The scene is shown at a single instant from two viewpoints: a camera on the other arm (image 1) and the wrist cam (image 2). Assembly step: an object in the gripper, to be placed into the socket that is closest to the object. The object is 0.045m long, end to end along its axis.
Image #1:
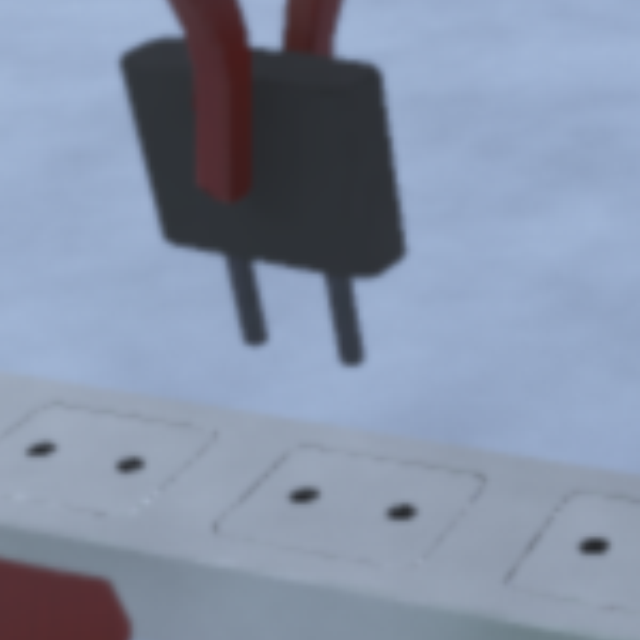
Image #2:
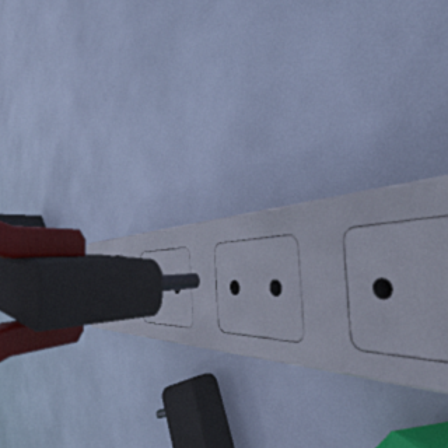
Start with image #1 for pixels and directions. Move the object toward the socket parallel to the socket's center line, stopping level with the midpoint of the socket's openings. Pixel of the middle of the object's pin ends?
(331, 483)
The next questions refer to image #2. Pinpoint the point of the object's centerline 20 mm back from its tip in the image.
(113, 282)
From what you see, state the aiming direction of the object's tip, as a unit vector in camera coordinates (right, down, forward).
[0.74, 0.01, 0.67]
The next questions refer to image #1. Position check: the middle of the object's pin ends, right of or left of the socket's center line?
left
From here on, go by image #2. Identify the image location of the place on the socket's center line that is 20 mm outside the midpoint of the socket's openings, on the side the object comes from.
(204, 293)
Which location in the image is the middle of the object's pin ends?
(177, 277)
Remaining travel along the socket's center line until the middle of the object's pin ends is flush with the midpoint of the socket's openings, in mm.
24.5 mm
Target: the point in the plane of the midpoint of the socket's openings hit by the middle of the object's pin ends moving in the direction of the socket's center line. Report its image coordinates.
(239, 273)
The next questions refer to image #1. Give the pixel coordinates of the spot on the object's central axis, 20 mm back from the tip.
(280, 230)
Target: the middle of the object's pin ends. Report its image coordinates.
(304, 352)
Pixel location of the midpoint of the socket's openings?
(352, 503)
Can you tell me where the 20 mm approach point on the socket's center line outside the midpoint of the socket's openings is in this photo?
(331, 397)
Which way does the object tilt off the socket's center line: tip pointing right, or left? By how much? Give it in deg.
1 deg left
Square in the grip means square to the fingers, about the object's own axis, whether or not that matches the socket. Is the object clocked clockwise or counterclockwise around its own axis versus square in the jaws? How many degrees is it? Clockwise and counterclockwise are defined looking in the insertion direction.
0 deg
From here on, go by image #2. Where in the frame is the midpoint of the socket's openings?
(254, 287)
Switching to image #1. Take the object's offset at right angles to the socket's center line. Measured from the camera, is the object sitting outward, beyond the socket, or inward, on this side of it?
Outward
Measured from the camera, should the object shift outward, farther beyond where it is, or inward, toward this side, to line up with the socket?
Inward
